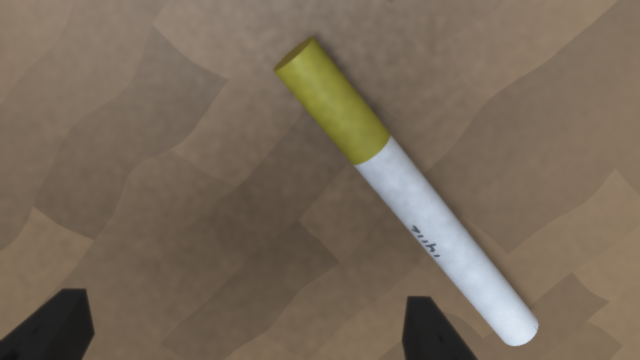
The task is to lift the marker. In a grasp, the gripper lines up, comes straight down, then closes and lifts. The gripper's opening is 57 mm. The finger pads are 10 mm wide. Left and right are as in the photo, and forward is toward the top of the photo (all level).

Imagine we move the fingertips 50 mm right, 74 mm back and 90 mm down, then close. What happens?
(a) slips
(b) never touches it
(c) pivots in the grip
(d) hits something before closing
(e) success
d
